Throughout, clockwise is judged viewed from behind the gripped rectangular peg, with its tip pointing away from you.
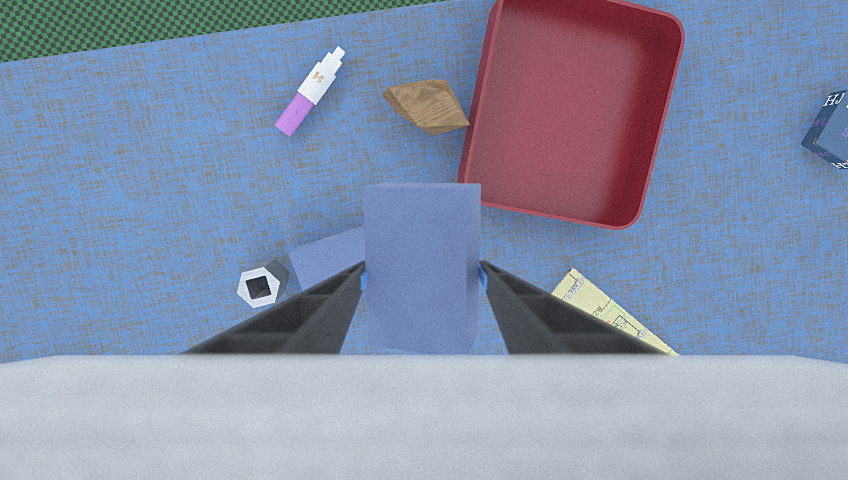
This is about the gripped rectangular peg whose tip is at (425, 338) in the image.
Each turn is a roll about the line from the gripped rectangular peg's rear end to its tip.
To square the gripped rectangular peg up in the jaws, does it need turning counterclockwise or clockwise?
counterclockwise
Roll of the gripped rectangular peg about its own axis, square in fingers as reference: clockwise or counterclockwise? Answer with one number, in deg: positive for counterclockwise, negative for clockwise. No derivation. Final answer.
-18.4
